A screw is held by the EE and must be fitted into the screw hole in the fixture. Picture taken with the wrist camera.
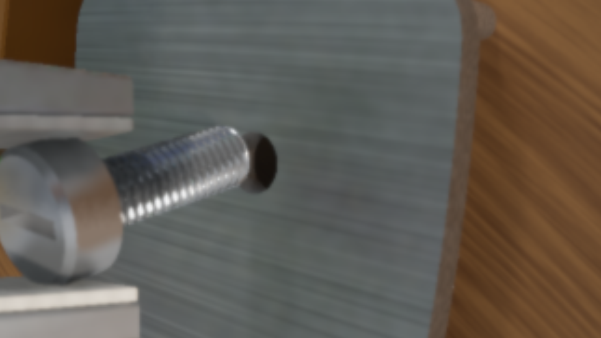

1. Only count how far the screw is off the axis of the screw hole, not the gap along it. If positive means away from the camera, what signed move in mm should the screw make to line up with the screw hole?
+2.9 mm

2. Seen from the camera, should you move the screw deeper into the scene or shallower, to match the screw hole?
Deeper

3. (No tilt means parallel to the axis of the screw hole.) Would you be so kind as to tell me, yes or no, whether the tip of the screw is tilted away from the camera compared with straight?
No

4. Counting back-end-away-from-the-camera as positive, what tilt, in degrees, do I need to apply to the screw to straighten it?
-2 degrees

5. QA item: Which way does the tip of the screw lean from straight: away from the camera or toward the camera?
The tip leans 2° toward the camera.

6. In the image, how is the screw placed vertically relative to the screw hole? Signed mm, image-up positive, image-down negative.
+1.0 mm

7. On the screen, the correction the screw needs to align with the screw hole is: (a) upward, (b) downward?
(b) downward

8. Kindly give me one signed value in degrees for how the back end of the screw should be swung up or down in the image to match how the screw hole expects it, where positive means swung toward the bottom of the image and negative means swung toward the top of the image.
-11°

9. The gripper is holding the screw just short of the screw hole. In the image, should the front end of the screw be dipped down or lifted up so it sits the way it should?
down
